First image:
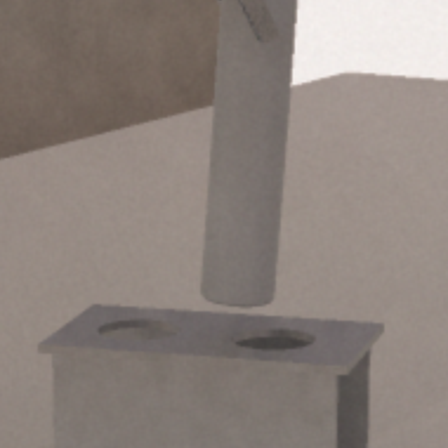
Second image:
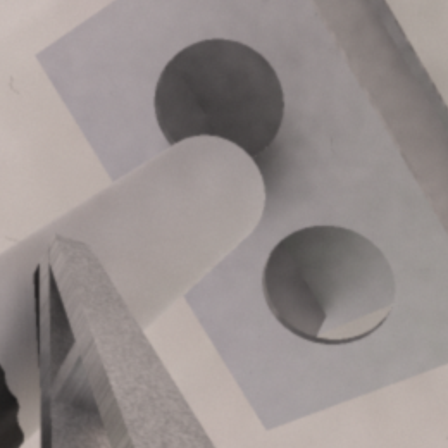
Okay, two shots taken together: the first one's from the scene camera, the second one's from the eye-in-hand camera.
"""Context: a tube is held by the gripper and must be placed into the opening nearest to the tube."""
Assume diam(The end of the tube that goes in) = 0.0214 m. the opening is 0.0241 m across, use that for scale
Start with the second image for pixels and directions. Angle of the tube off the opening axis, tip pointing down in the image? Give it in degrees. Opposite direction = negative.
2

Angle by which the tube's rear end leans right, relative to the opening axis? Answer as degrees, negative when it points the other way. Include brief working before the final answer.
Tip at (208, 192)
50 mm back along its center line: (97, 277)
If it were straight, that would be at (114, 294)
The difference has a component of 18.9 px left
At about 6.51 px/mm, that's 18.9 / 6.51 = 2.9 mm
Its rear end leans asin(2.9 / 50) = 3° that way, so its tip points right
So: -3

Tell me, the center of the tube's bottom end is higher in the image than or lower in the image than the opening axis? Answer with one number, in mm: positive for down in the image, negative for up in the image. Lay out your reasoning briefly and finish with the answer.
Tip at (208, 192), opening at (217, 104)
Gap along the axis ≈ 9.4 mm
Pushed straight in, it lands at (222, 176)
Its miss has a component of 71.0 px down in the image
Scale that way ≈ 5.2 px/mm
Offset = 71.0 / 5.2 = 13.7 mm
So: 13.7

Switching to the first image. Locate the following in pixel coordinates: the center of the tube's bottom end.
(237, 298)

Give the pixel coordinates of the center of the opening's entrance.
(273, 339)

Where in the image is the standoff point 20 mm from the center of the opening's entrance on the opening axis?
(273, 270)

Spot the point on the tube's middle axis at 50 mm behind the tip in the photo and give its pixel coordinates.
(250, 126)

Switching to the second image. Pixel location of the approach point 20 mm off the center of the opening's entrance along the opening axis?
(185, 133)

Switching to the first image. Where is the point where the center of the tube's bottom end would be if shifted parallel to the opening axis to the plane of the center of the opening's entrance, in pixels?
(237, 330)

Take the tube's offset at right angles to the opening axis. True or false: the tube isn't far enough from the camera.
False

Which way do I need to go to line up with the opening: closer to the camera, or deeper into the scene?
Closer to the camera.
